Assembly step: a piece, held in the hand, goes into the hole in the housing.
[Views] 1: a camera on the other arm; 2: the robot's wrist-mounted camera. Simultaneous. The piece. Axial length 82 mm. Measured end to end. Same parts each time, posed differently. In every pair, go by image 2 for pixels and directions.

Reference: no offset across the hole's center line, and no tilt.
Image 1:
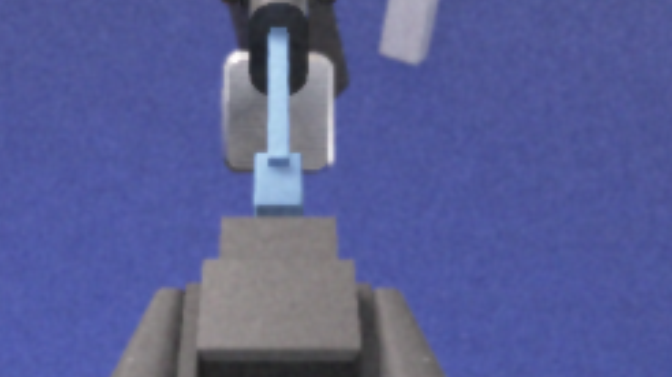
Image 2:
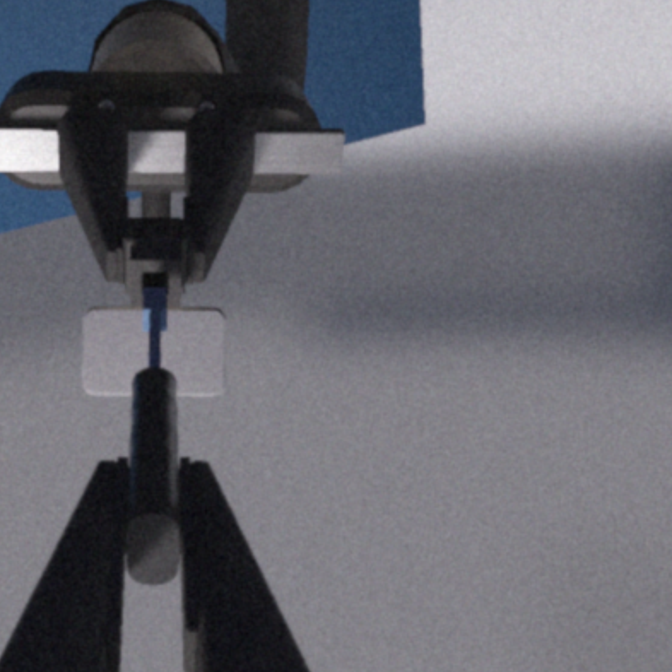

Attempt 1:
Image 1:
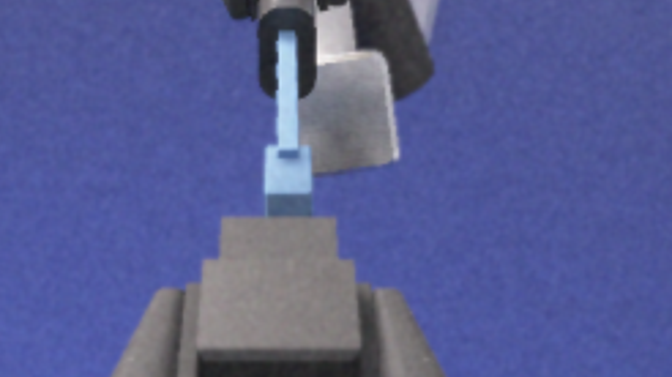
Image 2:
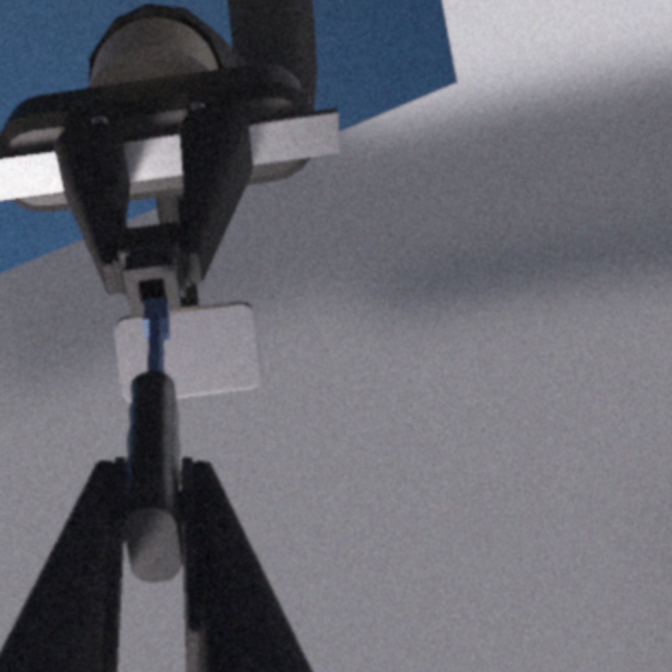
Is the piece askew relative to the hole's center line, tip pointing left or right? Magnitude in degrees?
0°
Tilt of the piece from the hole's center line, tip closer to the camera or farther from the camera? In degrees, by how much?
2° farther
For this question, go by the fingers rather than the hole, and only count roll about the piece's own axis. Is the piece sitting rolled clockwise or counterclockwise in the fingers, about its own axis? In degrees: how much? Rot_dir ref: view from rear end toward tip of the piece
8° counterclockwise
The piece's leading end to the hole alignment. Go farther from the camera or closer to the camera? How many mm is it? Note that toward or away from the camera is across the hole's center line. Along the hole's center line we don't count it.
0.5 mm farther
